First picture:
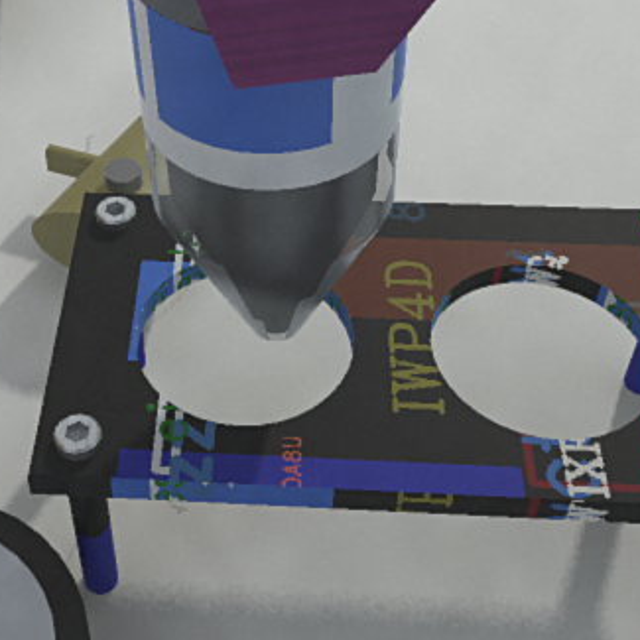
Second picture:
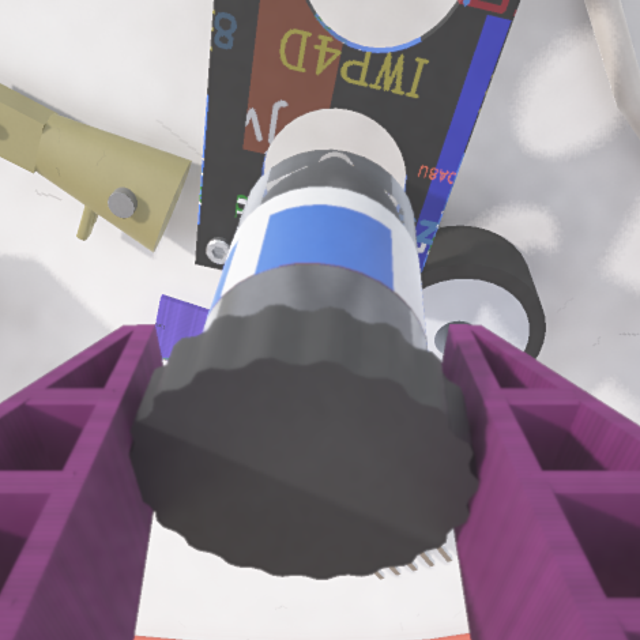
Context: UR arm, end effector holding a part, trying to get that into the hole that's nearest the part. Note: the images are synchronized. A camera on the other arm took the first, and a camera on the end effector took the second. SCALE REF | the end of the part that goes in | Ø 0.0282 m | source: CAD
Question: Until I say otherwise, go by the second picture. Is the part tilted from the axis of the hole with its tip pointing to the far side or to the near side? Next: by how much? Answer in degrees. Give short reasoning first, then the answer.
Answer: Tip at (334, 170)
50 mm back along its center line: (317, 328)
If it were straight, that would be at (311, 315)
The difference has a component of 11.5 px to the far side
At about 6.23 px/mm, that's 11.5 / 6.23 = 1.8 mm
Its back end leans asin(1.8 / 50) = 2° that way, so its tip points to the near side
Final answer: Near side, 2°

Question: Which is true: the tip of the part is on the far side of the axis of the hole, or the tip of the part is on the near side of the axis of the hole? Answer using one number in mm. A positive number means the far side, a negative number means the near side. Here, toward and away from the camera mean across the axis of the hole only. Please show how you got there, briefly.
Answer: The second picture: tip at (334, 170), hole at (333, 185)
The first picture: tip at (275, 319), hole at (244, 334)
Let g be the gap along the axis, d the offset away from the second picture's camera, and s the offset to the right in the second picture
s ≈ -0.1 mm
In the second picture it looks -2.8 mm out along the axis: 0.38 g + 0.92 d = -2.8
In the first picture it looks 2.0 mm out along the axis: 0.64 g - 0.02 d - 0.77 s = 2.0
Solving: g = 2.9 mm, d = -4.2 mm
Final answer: -4.2
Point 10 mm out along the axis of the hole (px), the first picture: (244, 284)
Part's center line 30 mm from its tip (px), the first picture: (271, 152)
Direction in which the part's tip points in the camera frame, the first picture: [0.07, 0.71, 0.70]
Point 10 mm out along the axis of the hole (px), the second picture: (329, 206)
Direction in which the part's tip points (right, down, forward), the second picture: [0.09, -0.69, 0.72]
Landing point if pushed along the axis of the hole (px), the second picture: (335, 164)
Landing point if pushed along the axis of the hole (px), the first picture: (275, 333)

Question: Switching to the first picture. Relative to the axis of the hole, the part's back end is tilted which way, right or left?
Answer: Left

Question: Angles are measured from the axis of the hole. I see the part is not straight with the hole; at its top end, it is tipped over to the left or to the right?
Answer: It is tipped to the left.

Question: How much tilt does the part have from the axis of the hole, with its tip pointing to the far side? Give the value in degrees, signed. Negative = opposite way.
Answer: 1
